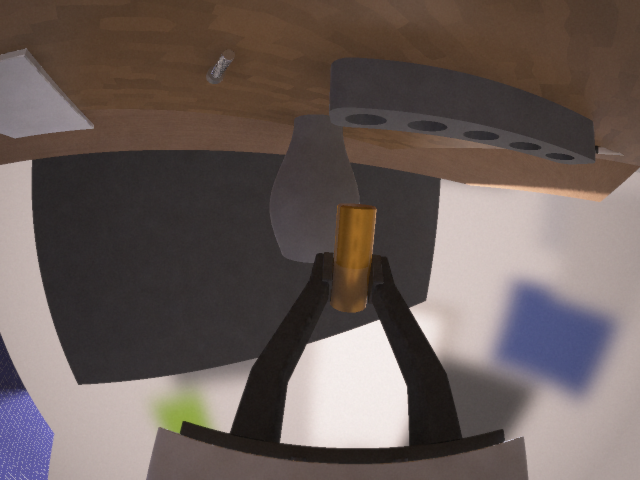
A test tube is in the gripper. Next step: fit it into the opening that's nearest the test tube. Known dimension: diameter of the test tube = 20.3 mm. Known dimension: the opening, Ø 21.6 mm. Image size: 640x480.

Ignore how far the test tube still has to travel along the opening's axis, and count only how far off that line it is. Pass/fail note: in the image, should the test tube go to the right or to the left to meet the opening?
To the right

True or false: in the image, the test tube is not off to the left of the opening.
False

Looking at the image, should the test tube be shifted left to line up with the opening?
No
